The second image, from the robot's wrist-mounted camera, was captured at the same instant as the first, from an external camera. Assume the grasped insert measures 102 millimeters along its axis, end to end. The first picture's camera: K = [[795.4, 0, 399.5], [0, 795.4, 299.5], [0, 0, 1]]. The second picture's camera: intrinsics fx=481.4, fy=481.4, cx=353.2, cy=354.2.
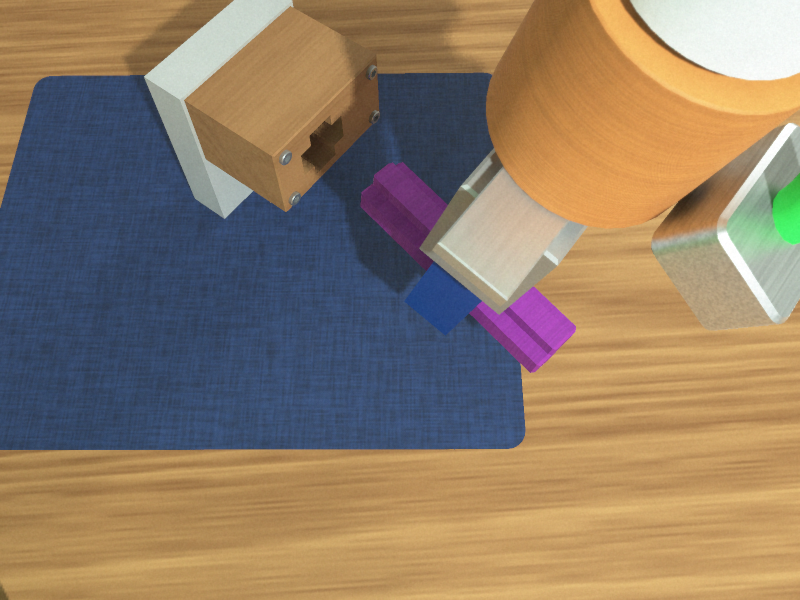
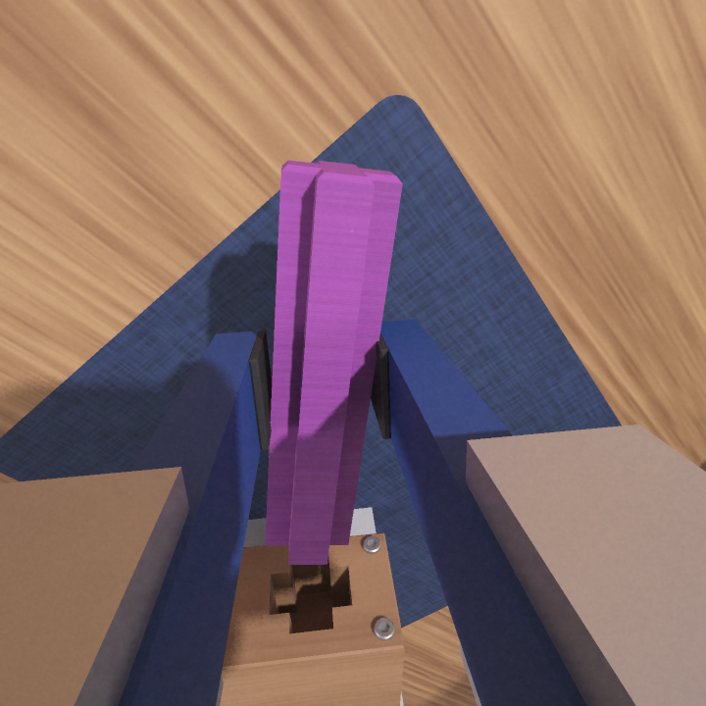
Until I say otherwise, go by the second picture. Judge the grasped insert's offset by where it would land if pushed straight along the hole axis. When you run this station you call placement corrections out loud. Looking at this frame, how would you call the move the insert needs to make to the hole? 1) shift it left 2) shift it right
1
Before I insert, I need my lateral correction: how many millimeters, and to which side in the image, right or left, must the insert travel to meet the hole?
1.2 mm, left
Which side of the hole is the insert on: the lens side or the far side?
the lens side
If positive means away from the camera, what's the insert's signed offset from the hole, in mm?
-1.1 mm
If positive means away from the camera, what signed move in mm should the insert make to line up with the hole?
+1.1 mm
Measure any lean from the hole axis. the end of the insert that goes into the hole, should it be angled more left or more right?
right
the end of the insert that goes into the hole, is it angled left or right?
left
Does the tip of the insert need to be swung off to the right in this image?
Yes.
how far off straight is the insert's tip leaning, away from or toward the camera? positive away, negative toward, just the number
-7°
